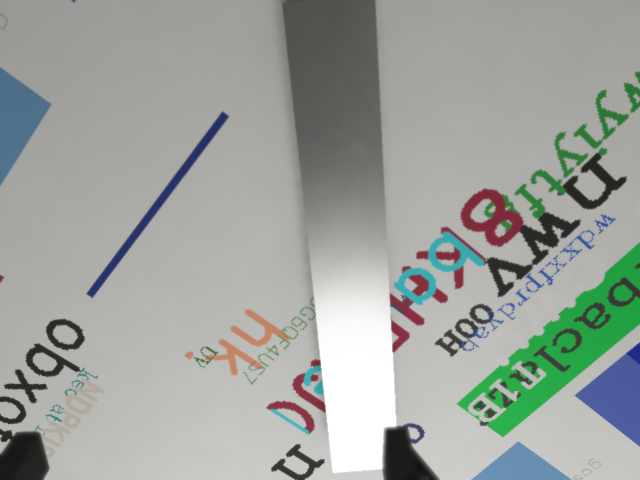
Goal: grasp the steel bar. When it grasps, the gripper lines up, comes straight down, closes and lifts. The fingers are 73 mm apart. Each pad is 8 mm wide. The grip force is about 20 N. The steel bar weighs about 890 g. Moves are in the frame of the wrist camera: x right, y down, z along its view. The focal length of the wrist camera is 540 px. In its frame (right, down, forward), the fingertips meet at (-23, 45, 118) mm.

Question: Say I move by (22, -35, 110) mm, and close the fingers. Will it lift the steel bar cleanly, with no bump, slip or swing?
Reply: Yes.
